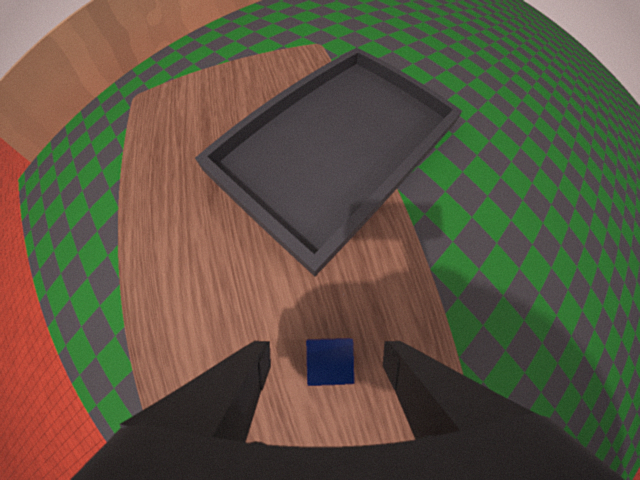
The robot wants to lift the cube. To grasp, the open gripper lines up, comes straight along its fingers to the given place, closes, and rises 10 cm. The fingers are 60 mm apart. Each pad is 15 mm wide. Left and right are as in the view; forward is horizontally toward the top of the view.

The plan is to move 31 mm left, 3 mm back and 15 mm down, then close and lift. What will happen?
A finger hits the cube on the way in.
